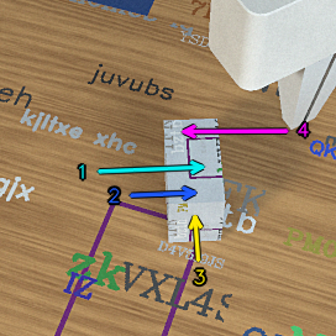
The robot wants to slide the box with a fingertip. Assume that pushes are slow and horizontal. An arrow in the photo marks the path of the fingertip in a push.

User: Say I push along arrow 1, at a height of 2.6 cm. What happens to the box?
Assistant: It slides, and turns clockwise by about 50° (seen from above).
